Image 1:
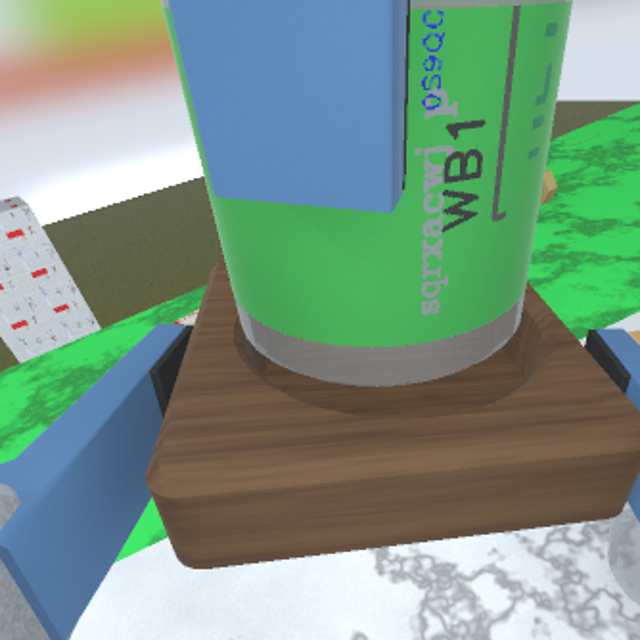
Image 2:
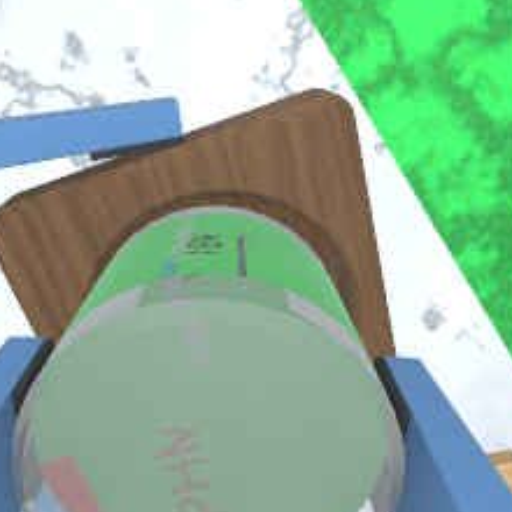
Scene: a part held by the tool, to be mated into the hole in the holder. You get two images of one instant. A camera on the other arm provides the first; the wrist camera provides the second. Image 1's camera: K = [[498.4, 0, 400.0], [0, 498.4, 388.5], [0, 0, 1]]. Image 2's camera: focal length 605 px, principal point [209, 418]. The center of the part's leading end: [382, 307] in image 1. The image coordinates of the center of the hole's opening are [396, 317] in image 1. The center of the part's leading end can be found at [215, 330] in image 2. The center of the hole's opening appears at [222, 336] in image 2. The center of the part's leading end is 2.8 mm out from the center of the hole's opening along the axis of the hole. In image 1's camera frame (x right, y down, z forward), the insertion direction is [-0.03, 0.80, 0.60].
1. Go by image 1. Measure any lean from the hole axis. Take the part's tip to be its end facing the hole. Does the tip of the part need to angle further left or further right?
Further left

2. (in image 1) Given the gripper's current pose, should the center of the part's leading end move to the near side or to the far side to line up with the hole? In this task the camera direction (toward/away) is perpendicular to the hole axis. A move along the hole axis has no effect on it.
far side

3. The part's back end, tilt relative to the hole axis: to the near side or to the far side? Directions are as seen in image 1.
near side

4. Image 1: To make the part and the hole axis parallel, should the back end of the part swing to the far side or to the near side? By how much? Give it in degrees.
far side, 2.3°

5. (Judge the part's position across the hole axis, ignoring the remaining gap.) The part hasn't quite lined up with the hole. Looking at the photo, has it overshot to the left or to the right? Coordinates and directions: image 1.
It has overshot to the left.

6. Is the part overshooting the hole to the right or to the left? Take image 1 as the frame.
left

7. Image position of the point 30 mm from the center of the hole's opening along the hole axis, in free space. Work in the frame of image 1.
[400, 159]

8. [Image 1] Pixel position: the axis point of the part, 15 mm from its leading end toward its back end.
[379, 234]

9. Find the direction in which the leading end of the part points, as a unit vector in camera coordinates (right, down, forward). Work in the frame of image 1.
[0.01, 0.77, 0.63]

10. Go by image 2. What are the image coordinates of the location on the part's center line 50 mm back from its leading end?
[208, 453]

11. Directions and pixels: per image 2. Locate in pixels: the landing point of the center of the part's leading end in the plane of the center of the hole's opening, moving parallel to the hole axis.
[215, 325]

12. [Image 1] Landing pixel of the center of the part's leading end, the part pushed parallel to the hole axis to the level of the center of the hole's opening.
[382, 319]
